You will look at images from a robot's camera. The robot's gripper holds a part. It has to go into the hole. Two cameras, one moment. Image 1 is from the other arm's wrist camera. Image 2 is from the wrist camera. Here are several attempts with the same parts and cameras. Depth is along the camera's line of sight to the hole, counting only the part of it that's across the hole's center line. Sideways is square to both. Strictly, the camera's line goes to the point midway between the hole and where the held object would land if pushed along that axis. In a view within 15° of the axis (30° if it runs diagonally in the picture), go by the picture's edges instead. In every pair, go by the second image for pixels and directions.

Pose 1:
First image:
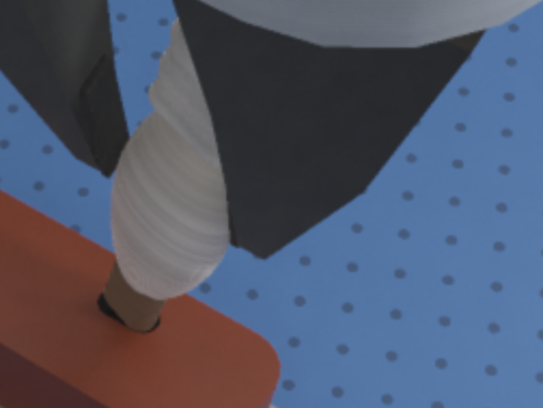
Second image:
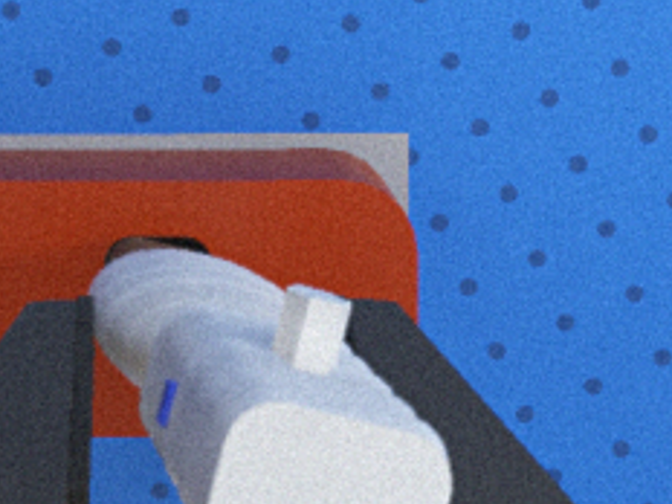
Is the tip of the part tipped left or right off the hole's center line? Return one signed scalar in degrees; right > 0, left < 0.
-9
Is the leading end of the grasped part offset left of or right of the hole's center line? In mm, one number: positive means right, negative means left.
0.0
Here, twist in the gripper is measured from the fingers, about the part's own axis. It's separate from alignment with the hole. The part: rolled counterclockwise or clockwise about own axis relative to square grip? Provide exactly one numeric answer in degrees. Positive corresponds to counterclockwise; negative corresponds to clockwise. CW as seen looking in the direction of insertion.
-16
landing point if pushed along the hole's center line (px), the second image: (158, 265)

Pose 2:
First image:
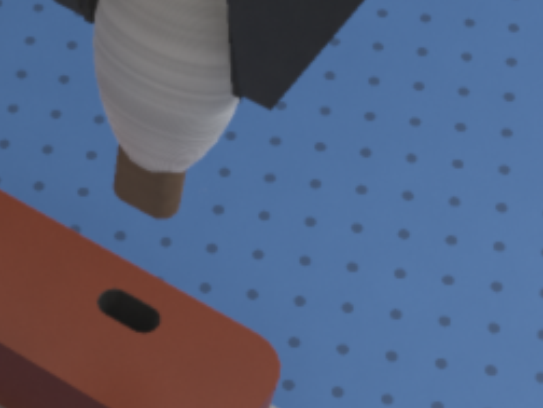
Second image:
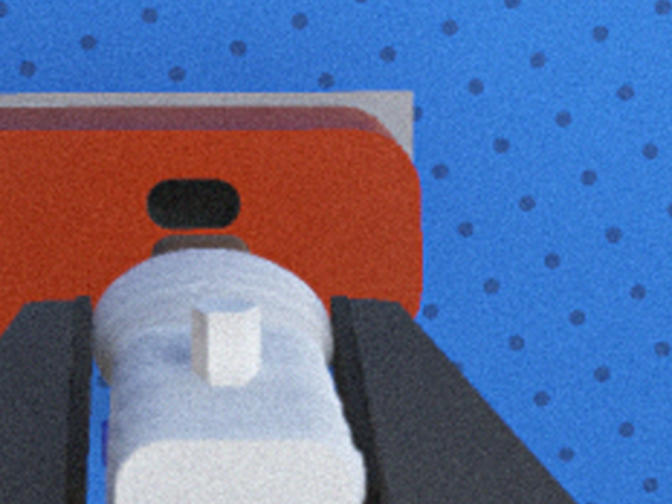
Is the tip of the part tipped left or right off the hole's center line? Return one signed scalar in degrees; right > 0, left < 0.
0
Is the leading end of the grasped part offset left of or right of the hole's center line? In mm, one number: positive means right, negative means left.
0.0
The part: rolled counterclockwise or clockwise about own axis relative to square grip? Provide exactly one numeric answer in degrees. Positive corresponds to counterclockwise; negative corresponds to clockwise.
0
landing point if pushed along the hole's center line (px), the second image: (193, 204)

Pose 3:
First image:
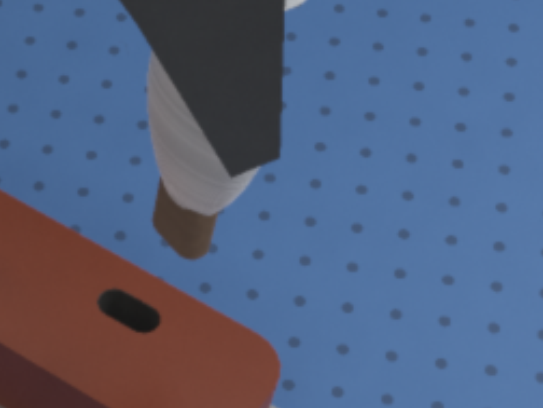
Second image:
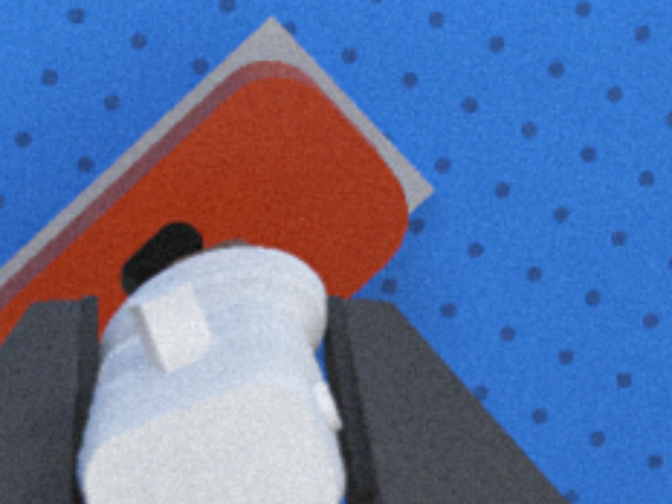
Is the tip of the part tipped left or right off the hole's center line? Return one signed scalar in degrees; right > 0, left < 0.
1
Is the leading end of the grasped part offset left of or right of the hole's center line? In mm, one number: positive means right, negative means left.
5.9
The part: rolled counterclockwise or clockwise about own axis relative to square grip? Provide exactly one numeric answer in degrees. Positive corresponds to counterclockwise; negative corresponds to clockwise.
21
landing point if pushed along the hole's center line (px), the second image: (207, 226)

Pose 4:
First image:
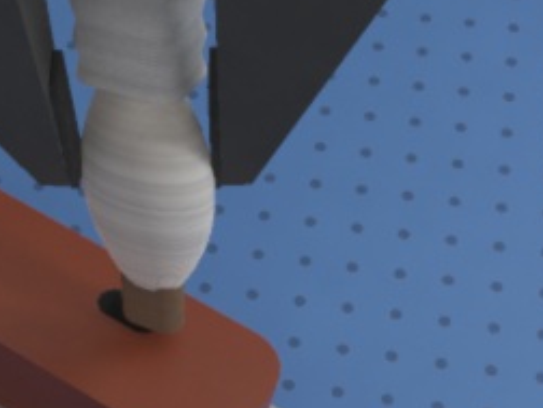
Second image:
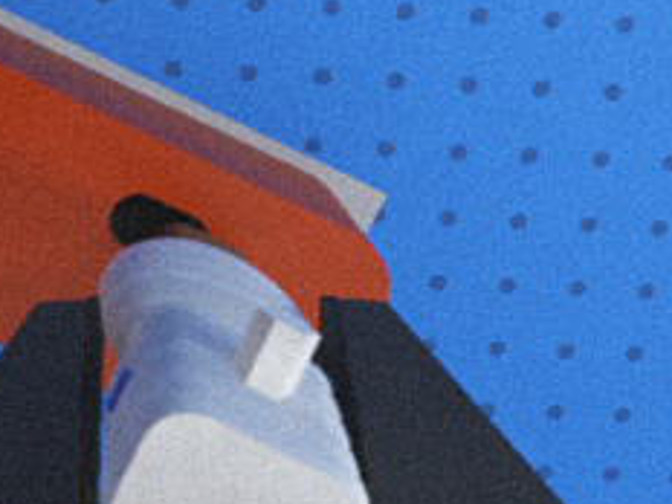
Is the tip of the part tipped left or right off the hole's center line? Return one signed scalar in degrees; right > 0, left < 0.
5
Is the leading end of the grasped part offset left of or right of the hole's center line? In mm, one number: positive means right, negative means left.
3.0
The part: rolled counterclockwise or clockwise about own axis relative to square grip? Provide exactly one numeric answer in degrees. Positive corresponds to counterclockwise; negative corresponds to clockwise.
-26
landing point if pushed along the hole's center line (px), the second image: (197, 251)

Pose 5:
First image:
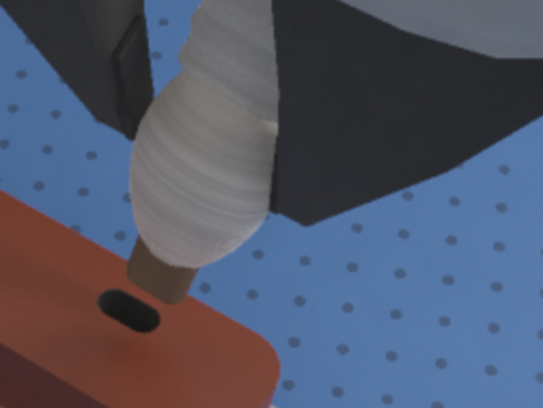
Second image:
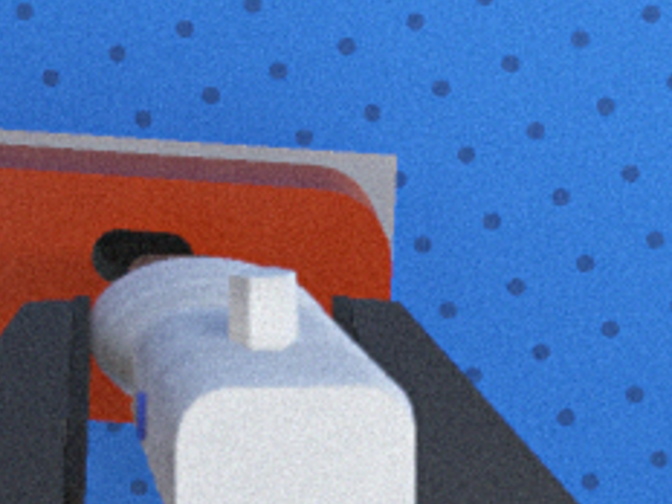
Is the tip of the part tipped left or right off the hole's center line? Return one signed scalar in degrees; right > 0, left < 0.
-8
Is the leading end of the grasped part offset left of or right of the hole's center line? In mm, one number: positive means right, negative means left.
4.3
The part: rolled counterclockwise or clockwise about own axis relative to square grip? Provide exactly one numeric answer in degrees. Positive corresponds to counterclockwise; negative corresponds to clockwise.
-1
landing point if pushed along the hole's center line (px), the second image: (177, 260)
